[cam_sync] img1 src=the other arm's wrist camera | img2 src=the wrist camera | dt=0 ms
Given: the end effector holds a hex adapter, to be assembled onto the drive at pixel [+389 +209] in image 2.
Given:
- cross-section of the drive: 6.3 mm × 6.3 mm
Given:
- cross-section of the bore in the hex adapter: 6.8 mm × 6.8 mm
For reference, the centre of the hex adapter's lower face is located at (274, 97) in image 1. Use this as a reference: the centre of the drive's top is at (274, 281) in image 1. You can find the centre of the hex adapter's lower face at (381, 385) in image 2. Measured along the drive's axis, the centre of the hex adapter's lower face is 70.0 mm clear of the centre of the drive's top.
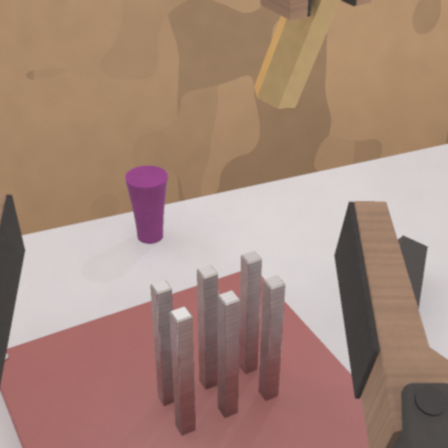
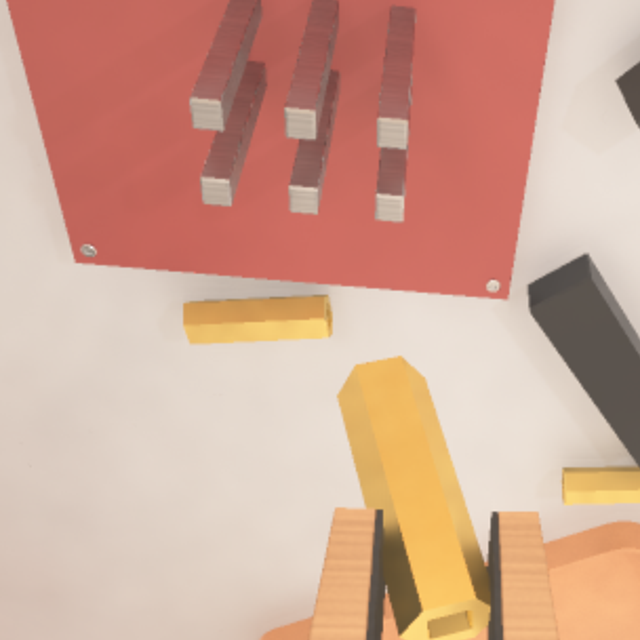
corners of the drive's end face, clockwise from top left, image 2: (377, 197), (401, 199), (400, 221), (377, 219)
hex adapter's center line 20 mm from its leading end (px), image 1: (296, 41)
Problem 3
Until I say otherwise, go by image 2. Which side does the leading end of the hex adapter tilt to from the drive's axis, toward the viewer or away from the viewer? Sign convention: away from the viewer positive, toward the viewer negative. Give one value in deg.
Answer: -8
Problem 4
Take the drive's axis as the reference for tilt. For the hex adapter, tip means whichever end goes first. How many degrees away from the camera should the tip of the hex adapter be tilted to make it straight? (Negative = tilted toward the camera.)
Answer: 8°
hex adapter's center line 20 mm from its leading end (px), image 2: (408, 480)
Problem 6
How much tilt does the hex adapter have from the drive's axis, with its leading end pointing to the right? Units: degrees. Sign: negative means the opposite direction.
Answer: -16
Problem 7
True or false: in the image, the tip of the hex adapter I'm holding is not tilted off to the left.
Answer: False
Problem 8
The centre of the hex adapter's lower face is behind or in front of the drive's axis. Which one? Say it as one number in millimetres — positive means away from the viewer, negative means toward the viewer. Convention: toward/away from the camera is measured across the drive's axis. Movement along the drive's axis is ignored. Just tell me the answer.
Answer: -8.2
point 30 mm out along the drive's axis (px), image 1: (277, 213)
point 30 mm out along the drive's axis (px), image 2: (382, 287)
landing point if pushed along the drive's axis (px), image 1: (266, 267)
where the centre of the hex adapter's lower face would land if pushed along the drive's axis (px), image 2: (397, 175)
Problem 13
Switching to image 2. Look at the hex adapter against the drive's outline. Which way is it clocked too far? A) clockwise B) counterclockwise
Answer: B
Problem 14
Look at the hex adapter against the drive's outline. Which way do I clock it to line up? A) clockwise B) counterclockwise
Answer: A
